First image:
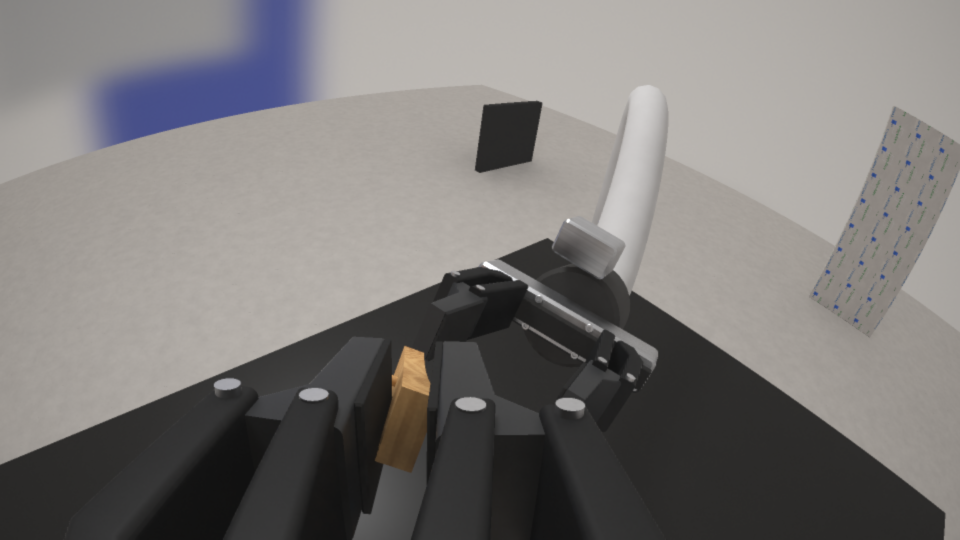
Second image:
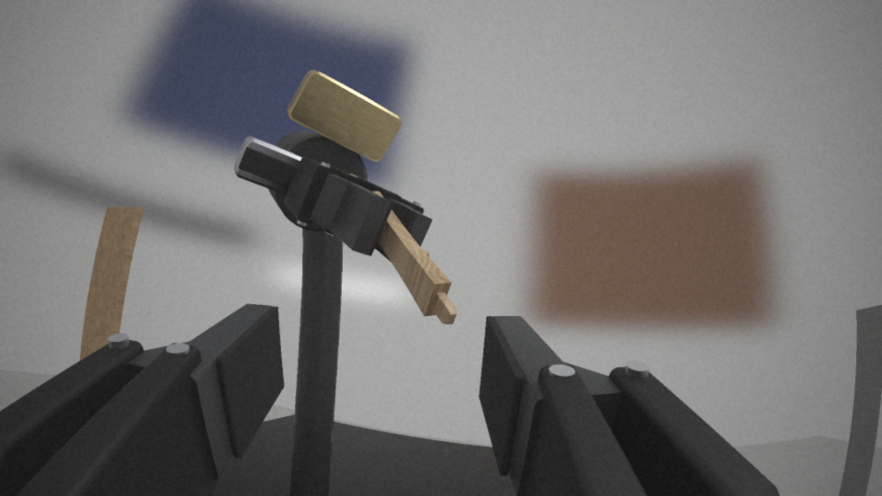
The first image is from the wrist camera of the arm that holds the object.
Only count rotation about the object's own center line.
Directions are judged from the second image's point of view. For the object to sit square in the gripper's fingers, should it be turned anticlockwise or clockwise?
Clockwise

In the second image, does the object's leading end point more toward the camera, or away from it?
Toward

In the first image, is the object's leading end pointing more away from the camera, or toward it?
Away
